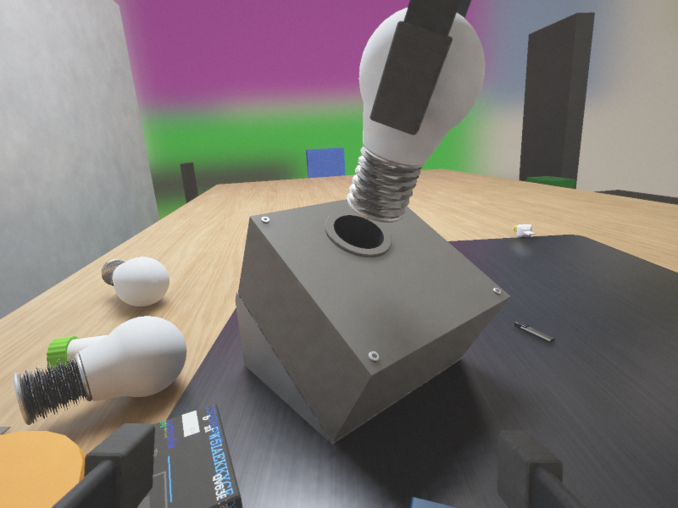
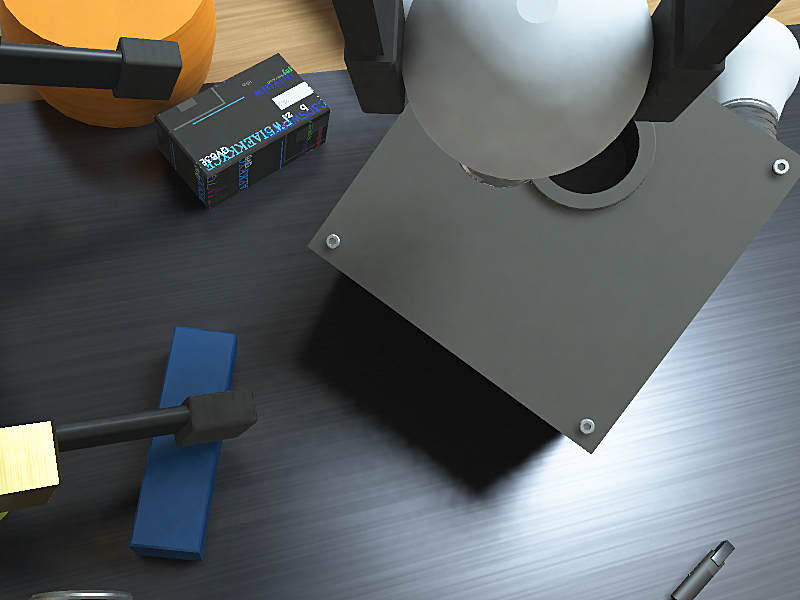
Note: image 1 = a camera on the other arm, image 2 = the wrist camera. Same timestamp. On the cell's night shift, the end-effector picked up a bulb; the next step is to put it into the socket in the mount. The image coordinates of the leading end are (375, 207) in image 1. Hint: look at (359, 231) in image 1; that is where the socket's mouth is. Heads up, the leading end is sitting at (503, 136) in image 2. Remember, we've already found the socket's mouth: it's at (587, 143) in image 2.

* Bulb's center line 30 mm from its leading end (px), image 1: (398, 140)
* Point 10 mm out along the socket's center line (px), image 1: (364, 215)
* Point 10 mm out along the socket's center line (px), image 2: (590, 135)
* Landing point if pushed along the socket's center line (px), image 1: (354, 258)
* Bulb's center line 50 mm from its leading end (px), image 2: (522, 62)
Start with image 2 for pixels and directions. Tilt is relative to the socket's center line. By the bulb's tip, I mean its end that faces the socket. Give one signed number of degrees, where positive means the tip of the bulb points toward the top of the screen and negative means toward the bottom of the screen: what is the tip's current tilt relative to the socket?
-3
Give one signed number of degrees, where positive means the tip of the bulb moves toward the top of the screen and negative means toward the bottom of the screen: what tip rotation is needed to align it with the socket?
3
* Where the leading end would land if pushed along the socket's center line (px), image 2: (504, 160)
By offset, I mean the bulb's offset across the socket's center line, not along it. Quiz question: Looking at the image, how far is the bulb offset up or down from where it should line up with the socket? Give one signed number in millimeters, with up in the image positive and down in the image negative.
-4 mm
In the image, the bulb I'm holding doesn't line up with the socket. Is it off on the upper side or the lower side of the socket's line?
lower
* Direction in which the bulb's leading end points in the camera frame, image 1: [-0.25, 0.80, 0.55]
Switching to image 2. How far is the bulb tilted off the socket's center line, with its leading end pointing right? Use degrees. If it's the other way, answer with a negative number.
-4
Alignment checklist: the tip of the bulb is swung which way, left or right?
left
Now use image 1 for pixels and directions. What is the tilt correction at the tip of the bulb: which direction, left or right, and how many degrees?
Left, 2°
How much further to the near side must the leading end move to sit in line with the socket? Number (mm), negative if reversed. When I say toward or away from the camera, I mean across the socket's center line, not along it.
-22
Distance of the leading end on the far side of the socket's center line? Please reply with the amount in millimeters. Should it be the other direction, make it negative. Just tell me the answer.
-22
